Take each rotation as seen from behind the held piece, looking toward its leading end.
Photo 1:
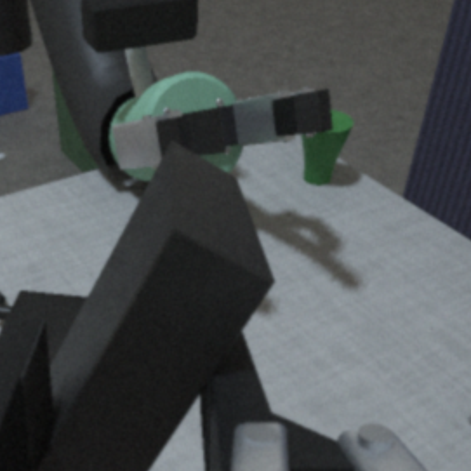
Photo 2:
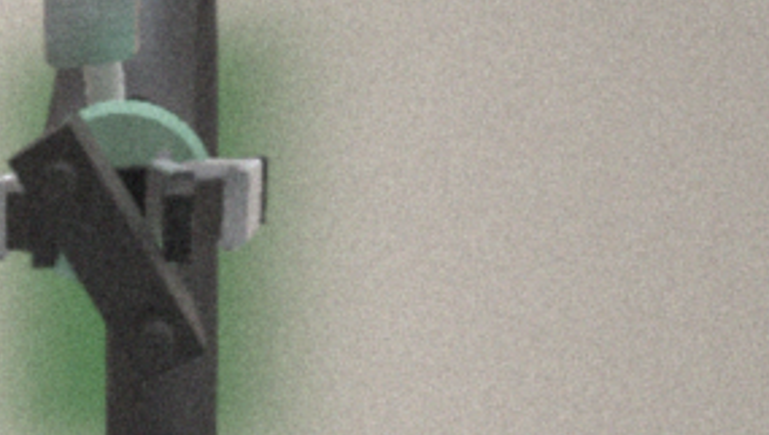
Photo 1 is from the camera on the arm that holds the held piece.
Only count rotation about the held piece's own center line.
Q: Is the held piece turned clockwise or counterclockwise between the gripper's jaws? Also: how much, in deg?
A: Clockwise, 29°
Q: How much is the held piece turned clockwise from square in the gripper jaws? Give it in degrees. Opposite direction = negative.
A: +29
